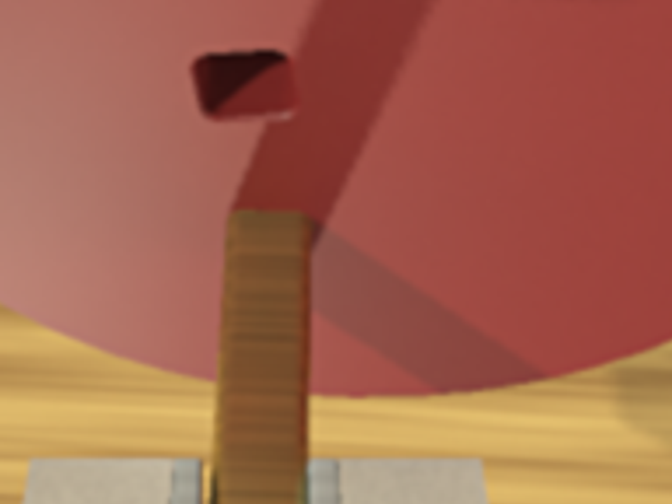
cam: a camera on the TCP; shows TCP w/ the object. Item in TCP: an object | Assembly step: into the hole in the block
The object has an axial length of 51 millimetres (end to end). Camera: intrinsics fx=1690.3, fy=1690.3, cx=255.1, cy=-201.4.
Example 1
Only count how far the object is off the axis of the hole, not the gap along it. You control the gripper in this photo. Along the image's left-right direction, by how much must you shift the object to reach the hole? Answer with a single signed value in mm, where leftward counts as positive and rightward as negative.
+3 mm
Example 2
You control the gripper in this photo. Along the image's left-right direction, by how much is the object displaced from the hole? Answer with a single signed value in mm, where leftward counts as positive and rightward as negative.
-3 mm
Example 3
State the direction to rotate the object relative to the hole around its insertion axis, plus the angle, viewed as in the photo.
counterclockwise, 8°
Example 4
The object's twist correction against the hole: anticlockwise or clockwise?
The twist correction is anticlockwise.
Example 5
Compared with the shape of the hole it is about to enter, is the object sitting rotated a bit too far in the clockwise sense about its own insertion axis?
Yes
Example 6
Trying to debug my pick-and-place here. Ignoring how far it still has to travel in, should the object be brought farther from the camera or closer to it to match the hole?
Closer
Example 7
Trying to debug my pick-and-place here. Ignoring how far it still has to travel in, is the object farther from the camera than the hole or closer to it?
Farther
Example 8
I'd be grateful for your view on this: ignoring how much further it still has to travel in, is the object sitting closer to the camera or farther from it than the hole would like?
farther
